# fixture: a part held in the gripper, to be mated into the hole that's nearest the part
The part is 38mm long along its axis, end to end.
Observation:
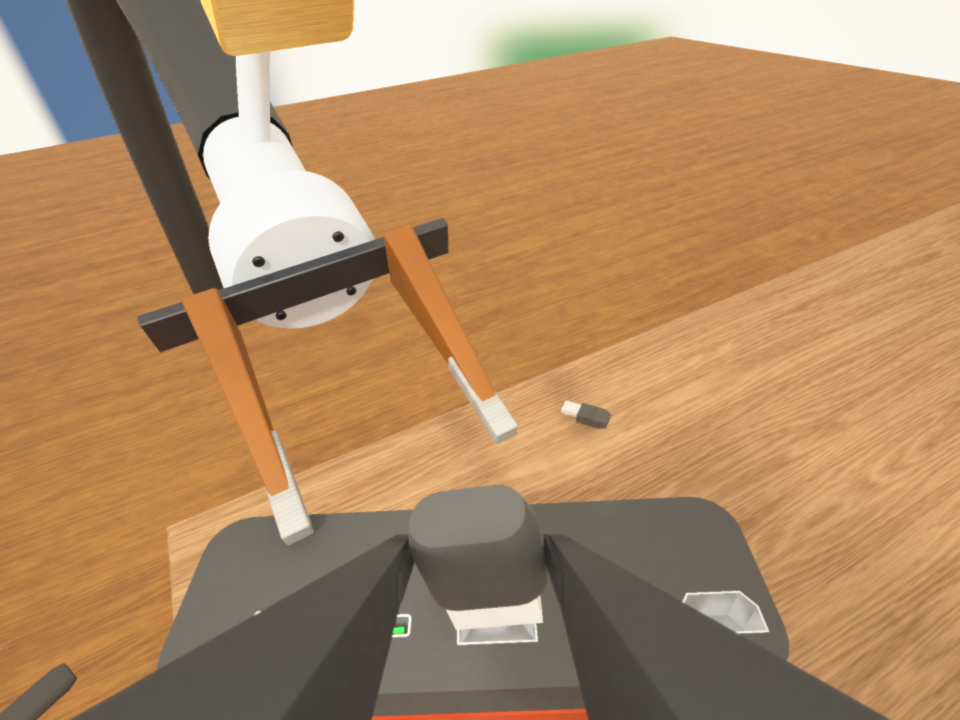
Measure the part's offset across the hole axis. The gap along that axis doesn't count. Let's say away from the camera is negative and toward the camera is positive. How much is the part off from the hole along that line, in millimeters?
+6.9 mm
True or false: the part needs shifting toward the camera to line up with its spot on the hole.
False
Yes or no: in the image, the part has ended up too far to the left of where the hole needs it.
No
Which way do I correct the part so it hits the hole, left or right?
left
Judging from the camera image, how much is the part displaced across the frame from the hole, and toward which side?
0.8 mm toward the right
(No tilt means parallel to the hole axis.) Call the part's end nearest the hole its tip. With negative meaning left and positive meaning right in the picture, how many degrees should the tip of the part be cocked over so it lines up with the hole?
-8°
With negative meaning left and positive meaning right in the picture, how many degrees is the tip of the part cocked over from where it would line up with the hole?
8°
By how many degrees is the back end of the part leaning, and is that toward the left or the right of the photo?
8°, toward the left.
